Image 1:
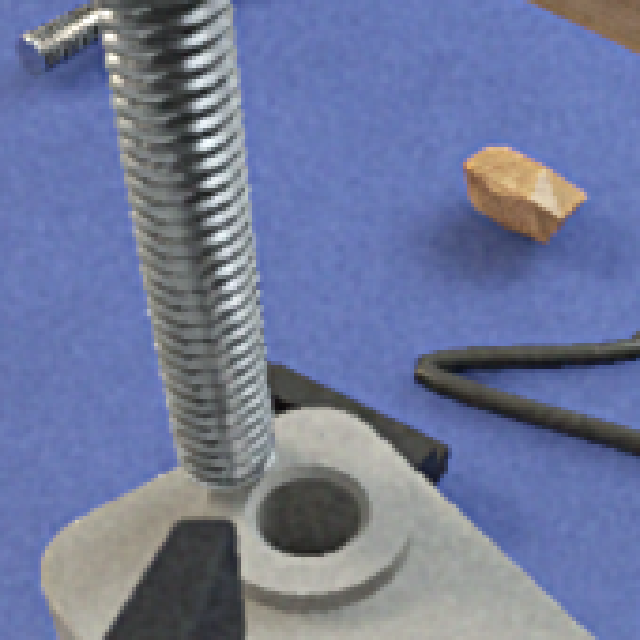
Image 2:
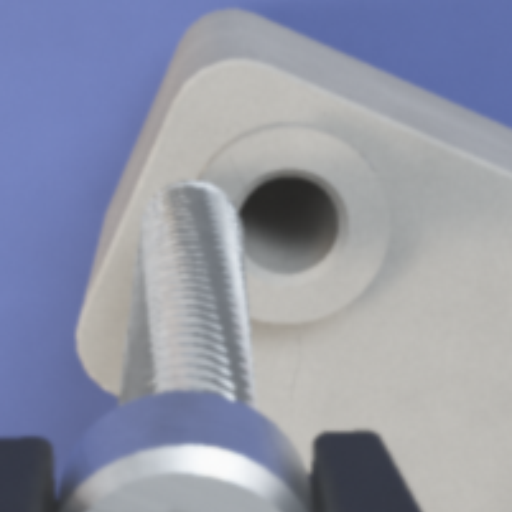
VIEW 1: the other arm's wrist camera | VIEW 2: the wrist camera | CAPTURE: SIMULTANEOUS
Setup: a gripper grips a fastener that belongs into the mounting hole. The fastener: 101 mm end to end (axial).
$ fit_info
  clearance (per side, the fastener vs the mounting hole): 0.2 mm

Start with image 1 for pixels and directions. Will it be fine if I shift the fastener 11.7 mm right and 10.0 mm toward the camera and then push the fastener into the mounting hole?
Not yet. Swing the fastener's tail end 2° away from the camera, pivoting on its tip. Then make that move, and slide it straight in.
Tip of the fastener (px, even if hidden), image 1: (227, 455)
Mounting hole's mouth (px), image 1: (308, 510)
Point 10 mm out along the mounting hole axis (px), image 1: (305, 465)
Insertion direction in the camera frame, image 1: [-0.05, 0.69, 0.72]
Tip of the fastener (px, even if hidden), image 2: (191, 227)
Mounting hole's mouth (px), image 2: (288, 228)
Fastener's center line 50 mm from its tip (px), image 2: (188, 353)
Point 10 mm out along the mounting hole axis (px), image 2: (292, 245)
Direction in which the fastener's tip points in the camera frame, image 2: [0.01, -0.41, 0.91]
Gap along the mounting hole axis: 3.2 mm
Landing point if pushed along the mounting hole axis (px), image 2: (191, 221)
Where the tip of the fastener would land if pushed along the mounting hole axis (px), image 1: (228, 469)
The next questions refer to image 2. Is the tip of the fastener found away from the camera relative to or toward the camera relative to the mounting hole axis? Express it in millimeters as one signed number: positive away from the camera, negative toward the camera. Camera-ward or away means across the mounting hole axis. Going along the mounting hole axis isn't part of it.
-2.7
